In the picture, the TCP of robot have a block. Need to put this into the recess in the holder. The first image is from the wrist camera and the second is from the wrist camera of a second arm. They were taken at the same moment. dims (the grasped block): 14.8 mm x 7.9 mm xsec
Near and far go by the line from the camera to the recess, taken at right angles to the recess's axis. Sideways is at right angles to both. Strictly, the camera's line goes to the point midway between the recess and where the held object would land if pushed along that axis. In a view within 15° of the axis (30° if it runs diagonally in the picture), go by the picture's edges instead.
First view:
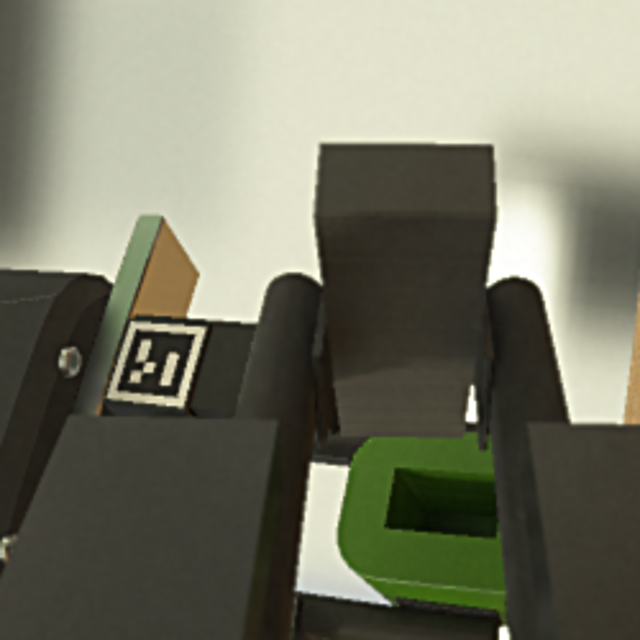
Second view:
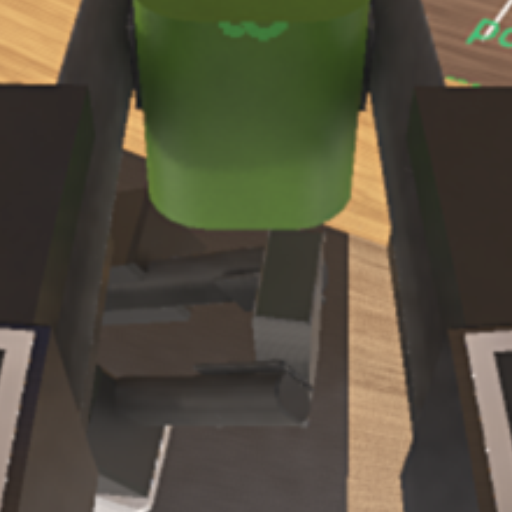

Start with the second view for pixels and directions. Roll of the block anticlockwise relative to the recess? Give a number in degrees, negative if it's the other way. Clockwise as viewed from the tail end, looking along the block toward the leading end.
9.6
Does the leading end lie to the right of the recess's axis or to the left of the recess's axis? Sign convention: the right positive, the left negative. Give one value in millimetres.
4.7
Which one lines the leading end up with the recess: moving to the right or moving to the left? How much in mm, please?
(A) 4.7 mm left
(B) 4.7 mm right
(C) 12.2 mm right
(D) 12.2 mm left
A
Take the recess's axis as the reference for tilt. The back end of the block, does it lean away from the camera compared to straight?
Yes
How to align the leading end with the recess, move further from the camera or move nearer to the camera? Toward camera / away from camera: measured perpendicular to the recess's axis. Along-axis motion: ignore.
Further
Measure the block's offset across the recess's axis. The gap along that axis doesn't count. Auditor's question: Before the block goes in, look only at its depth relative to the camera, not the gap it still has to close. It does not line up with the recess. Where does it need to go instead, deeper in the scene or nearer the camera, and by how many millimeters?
Deeper in the scene, 1.3 mm
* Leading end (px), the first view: (402, 409)
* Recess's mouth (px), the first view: (444, 502)
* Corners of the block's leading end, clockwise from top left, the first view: (343, 379), (462, 381), (463, 439), (341, 437)
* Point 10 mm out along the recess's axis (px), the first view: (428, 478)
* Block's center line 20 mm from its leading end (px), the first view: (403, 326)
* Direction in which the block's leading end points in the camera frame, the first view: [-0.02, 0.48, 0.88]
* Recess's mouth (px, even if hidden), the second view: (256, 143)
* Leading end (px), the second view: (289, 273)
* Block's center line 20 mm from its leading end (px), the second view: (290, 333)
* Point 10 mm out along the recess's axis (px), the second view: (255, 203)
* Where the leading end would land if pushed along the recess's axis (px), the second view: (295, 151)
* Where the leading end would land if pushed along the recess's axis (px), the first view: (439, 470)
